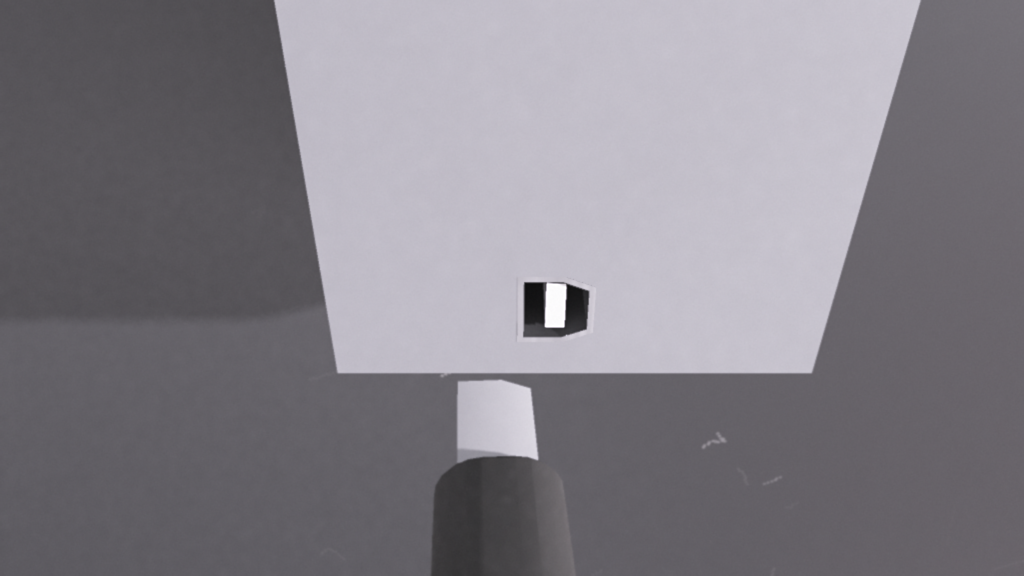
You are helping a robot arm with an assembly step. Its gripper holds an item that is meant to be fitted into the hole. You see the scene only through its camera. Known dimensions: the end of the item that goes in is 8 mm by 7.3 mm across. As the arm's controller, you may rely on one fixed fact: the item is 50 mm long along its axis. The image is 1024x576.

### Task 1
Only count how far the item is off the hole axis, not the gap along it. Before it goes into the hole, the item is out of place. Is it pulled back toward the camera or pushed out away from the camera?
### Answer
Pushed out
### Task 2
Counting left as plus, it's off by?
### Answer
6.9 mm
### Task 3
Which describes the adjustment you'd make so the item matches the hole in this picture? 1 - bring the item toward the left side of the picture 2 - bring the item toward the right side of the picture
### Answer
2
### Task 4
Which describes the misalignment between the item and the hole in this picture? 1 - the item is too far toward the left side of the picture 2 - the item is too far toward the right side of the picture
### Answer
1
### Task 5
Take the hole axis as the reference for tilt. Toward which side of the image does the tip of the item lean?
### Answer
Left
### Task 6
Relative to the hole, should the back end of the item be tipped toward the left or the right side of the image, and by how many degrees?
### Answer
Toward the left side, 3.0 degrees
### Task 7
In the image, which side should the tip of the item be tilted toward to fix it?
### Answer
Right
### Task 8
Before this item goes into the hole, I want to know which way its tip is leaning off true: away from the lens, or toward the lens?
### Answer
Away from the lens
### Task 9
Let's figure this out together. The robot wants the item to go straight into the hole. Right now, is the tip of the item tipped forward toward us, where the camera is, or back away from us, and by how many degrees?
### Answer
Back away from us, 5.0 degrees.
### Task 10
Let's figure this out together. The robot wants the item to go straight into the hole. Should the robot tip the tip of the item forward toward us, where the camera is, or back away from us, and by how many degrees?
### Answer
Forward toward us, 5.0 degrees.
